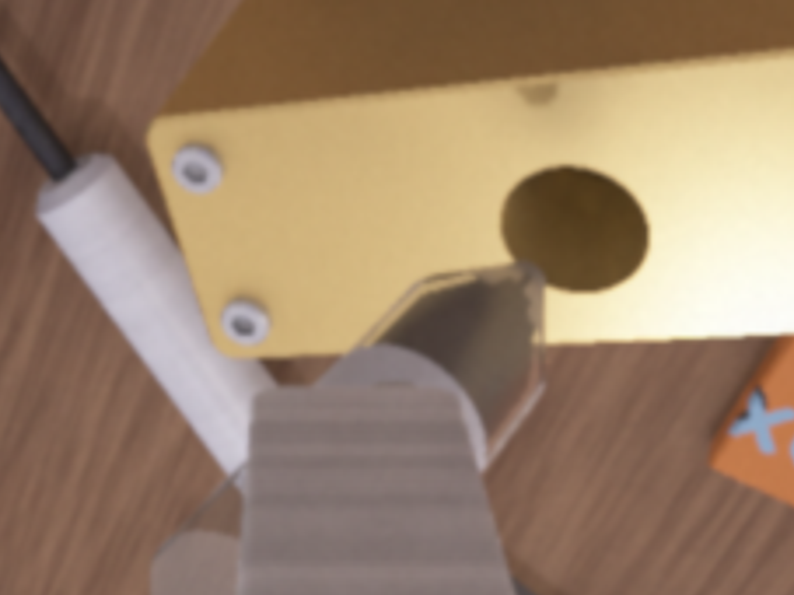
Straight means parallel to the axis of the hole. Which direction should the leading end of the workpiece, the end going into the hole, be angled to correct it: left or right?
left

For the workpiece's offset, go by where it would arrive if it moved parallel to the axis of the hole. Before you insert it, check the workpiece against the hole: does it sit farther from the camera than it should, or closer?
Closer

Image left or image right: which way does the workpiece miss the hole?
Image left
